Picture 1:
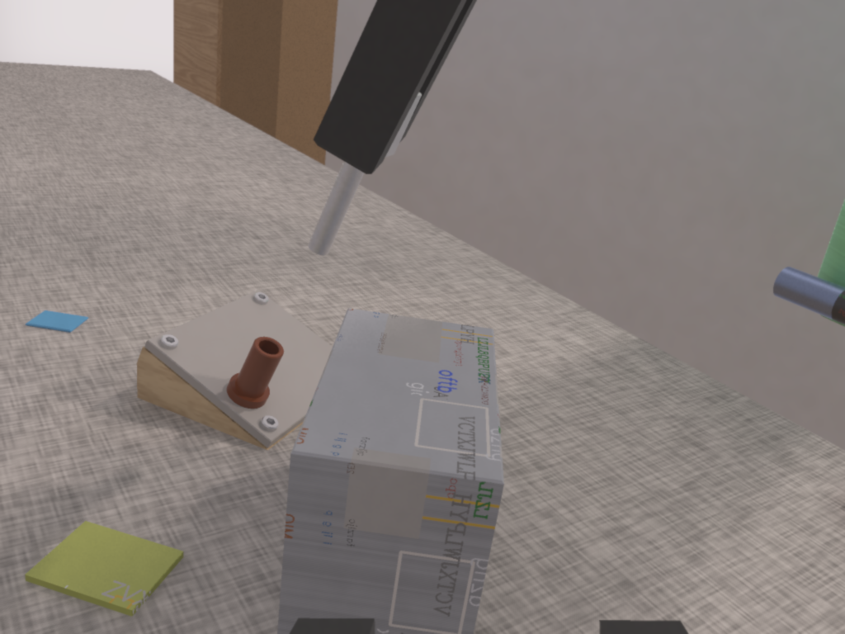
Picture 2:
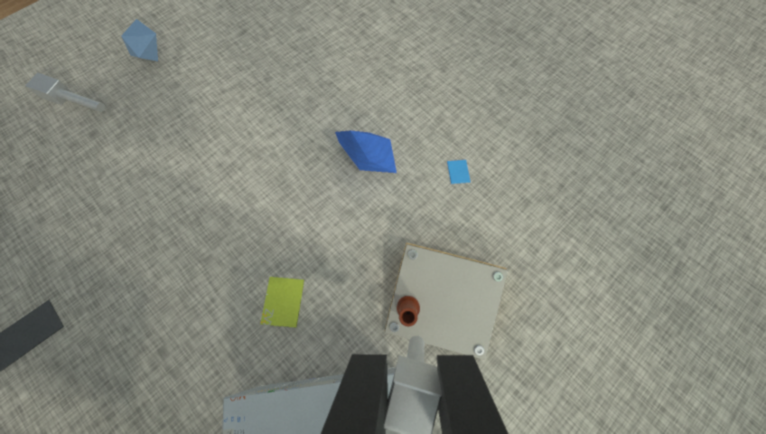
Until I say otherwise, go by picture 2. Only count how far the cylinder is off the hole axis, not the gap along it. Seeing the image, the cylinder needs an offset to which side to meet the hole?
The left
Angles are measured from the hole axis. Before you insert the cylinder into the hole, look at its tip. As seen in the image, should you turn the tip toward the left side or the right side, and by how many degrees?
The left side, 3 degrees
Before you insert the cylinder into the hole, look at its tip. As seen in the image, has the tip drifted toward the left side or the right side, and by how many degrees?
The right side, 3 degrees
